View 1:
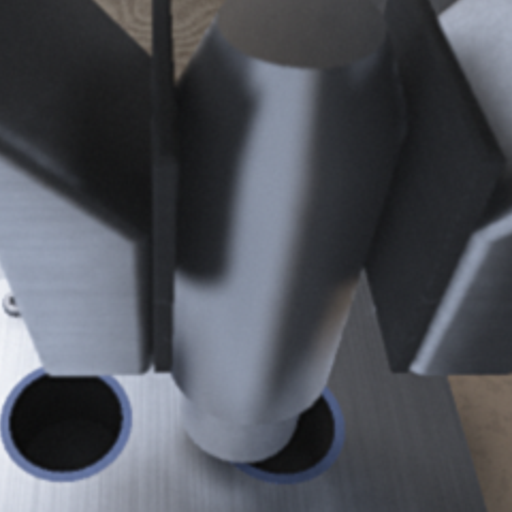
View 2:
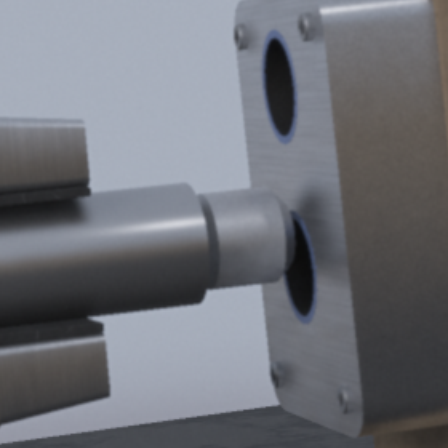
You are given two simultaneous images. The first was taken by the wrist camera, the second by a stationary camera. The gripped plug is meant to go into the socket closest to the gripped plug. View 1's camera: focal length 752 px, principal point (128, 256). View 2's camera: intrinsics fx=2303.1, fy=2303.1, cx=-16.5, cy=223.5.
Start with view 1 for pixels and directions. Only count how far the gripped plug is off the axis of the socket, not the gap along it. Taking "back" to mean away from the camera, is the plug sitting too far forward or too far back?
too far forward
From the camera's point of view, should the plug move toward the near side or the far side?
Toward the far side.
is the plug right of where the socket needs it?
no
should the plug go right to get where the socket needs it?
yes
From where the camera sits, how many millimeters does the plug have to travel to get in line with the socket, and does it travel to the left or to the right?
5 mm, to the right
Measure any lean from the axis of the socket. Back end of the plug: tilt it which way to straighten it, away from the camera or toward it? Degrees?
Toward the camera, 2°
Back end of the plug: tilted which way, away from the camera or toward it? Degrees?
Away from the camera, 2°
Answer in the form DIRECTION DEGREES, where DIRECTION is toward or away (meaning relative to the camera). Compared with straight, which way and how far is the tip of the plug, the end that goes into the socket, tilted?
toward 2
